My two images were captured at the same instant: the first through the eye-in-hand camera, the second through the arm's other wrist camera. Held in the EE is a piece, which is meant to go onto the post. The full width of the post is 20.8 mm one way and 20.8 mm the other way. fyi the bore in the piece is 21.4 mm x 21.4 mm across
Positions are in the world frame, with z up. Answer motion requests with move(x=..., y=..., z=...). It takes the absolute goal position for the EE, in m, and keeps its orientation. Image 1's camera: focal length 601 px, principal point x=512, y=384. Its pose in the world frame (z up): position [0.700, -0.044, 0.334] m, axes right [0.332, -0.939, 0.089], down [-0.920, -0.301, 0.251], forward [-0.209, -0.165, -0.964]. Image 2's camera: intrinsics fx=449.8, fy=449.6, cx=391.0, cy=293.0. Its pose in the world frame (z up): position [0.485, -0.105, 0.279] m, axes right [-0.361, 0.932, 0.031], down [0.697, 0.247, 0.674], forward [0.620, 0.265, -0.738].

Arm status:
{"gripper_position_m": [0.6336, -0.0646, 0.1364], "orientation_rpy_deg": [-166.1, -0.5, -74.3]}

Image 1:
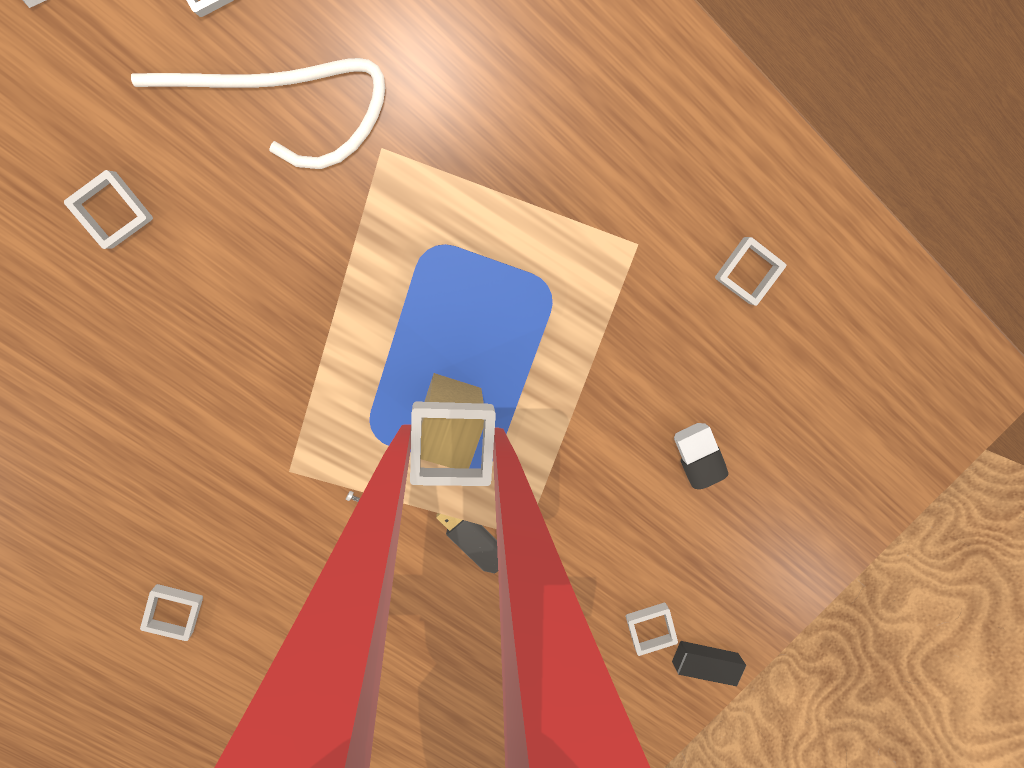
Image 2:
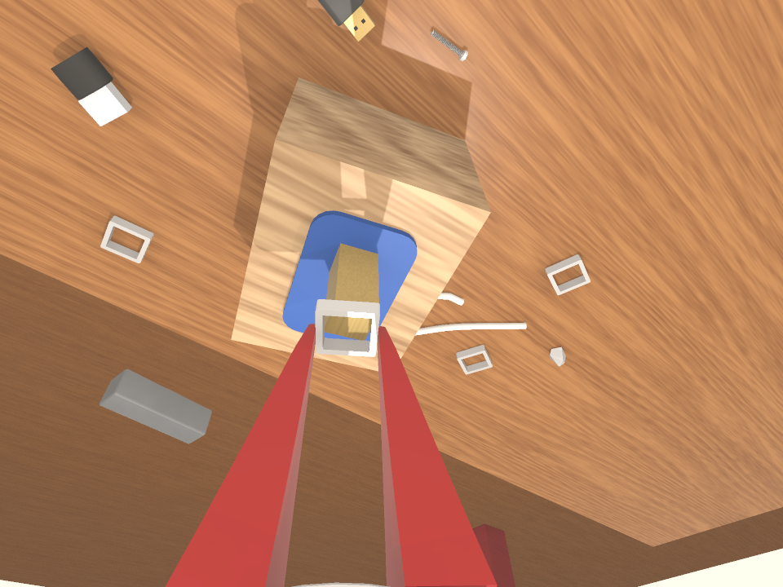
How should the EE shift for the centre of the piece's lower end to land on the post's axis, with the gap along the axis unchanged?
move(x=0.6336, y=-0.0634, z=0.1364)
